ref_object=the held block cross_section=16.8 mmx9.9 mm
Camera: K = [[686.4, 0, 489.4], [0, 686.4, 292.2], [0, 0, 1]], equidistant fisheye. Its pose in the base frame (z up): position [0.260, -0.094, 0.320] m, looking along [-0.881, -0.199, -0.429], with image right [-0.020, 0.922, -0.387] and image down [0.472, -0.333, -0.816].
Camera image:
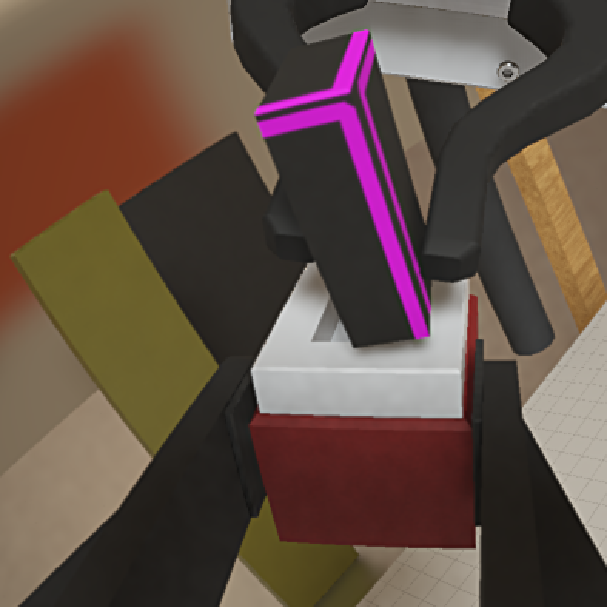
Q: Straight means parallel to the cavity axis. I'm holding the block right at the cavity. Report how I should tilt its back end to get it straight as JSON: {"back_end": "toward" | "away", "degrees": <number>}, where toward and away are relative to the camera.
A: {"back_end": "away", "degrees": 12.9}

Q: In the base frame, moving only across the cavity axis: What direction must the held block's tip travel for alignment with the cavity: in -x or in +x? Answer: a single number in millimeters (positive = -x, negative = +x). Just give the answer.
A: 8.3

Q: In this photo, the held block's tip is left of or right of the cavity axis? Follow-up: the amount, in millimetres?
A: right, 3.4 mm

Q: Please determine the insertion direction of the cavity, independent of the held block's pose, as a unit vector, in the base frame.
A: [0.01, -0.39, -0.92]

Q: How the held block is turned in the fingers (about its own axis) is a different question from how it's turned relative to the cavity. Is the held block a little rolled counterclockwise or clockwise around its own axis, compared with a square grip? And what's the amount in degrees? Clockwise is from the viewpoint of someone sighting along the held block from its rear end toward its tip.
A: counterclockwise, 5.0°

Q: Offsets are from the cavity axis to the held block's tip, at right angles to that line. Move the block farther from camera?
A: Yes

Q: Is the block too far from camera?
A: No

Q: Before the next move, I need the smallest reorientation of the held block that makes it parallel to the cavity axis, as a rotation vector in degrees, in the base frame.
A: [-10, -14, 6]

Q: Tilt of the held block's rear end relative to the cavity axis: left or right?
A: left

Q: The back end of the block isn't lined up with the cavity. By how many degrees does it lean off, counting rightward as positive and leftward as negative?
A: -12.4°

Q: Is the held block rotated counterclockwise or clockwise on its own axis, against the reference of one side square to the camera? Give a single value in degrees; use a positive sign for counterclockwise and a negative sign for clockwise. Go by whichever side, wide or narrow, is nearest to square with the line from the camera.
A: -16.7
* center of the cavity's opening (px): (372, 305)
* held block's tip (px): (395, 298)
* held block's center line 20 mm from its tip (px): (351, 173)
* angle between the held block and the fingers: 82.3°
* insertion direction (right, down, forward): [0.00, 0.89, 0.46]
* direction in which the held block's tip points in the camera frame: [0.17, 0.73, 0.66]
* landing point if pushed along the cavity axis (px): (398, 334)
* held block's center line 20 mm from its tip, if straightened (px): (386, 152)
